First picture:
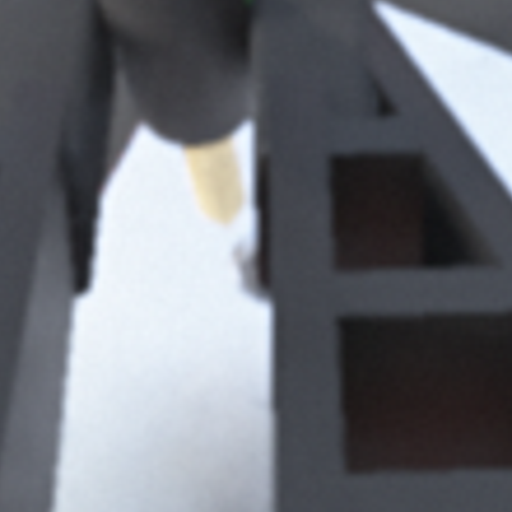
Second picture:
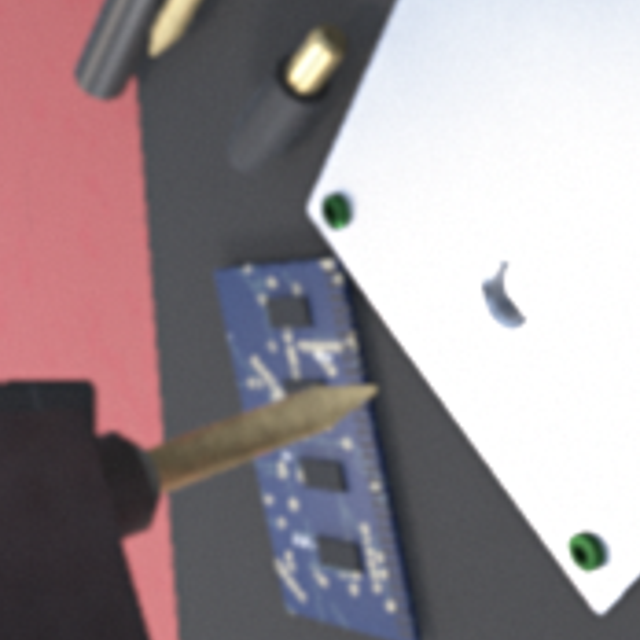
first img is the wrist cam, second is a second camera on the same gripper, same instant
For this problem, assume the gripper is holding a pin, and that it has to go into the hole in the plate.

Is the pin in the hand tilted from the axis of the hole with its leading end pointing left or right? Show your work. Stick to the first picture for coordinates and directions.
Leading end at (227,226)
30 mm back along its center line: (196,89)
If it were straight, that would be at (212,86)
The difference has a component of 16.2 px left
At about 12.66 px/mm, that's 16.2 / 12.66 = 1.3 mm
Its rear end leans asin(1.3 / 30) = 2° that way, so its leading end points right
Final answer: right

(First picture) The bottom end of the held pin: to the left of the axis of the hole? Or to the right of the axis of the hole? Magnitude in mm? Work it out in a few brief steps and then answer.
Leading end at (227,226), hole at (271,264)
Gap along the axis ≈ 21.7 mm
Pushed straight in, it lands at (235,305)
Its miss has a component of 38.9 px left
Scale that way ≈ 9.75 px/mm
Offset = 38.9 / 9.75 = 4.0 mm
Final answer: left, 4.0 mm

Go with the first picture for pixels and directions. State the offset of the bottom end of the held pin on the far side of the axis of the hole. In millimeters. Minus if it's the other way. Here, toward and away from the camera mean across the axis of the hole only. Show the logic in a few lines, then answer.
The first picture: leading end at (227,226), hole at (271,264)
The second picture: leading end at (374,388), hole at (505,294)
Let g be the gap along the axis, d the offset away from the first picture's camera, and s the offset to the right in the first picture
s ≈ -4.0 mm
In the first picture it looks 3.7 mm out along the axis: 0.35 g + 0.94 d + 0.03 s = 3.7
In the second picture it looks 15.7 mm out along the axis: 0.77 g + 0.56 d - 0.32 s = 15.7
Solving: g = 21.6 mm, d = -4.0 mm
Final answer: -4.0
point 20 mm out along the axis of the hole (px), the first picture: (267,189)
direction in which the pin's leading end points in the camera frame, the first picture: [0.04, 0.52, 0.85]
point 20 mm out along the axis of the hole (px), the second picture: (364,337)
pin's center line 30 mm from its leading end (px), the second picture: (130,479)
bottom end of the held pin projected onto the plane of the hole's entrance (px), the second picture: (528,338)

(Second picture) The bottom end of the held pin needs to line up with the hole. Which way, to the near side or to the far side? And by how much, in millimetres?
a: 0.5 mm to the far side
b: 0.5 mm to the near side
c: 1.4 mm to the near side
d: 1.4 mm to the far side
d

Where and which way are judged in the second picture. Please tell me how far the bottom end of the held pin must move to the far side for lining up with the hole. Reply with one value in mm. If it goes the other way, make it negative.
+1.4

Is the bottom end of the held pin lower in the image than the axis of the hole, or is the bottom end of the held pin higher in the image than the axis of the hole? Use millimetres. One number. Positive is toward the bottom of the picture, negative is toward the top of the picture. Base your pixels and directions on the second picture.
+5.5

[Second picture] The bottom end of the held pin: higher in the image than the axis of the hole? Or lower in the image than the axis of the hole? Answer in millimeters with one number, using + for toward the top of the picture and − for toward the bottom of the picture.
-5.5
